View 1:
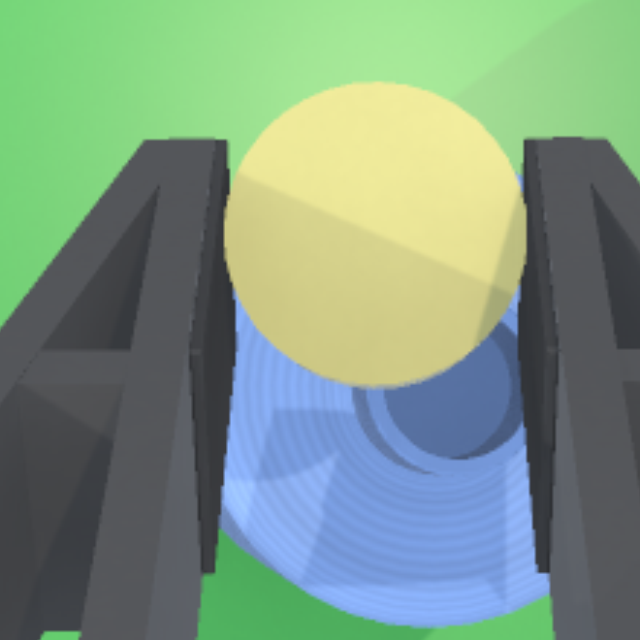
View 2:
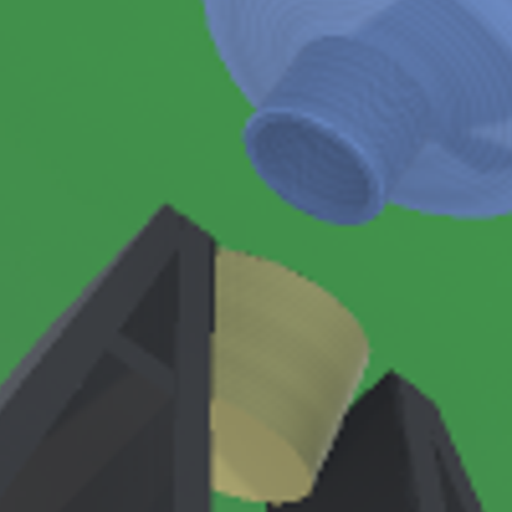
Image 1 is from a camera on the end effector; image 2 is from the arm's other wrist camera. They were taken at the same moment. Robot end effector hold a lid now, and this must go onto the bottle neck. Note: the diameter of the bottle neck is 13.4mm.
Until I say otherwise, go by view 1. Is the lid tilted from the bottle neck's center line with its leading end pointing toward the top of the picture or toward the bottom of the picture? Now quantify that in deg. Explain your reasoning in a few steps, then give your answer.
Leading end at (377,249)
10 mm back along its center line: (376,236)
If it were straight, that would be at (396,235)
The difference has a component of 1.0 px toward the bottom of the picture
At about 15.49 px/mm, that's 1.0 / 15.49 = 0.1 mm
Its back end leans asin(0.1 / 10) = 1° that way, so its leading end points toward the top of the picture
=> Up, 1°
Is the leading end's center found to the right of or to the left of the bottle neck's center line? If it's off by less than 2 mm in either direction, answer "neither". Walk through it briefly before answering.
Leading end at (377,249), bottle neck at (458,382)
Gap along the axis ≈ 7.8 mm
Pushed straight on, it lands at (363,258)
Its miss has a component of 95.0 px to the left
Scale that way ≈ 13.74 px/mm
Offset = 95.0 / 13.74 = 6.9 mm
=> Left
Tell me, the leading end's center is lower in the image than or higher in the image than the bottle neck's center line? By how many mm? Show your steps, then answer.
Leading end at (377,249), bottle neck at (458,382)
Gap along the axis ≈ 7.8 mm
Pushed straight on, it lands at (363,258)
Its miss has a component of 123.4 px toward the top of the picture
Scale that way ≈ 13.9 px/mm
Offset = 123.4 / 13.9 = 8.9 mm
=> Higher, 8.9 mm
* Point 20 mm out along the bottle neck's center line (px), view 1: (509,373)
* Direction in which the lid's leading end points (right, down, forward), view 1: [-0.01, 0.13, 0.99]
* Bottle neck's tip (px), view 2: (311,169)
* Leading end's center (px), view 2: (267,314)
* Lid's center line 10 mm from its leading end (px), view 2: (220,410)
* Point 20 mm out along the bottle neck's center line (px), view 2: (187,347)
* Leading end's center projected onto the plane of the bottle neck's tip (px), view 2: (311,249)
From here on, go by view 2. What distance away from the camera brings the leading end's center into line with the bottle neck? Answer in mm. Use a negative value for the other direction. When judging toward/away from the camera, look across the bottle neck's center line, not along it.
-10.6
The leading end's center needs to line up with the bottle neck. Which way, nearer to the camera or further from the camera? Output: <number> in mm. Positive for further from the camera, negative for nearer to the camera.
-10.6
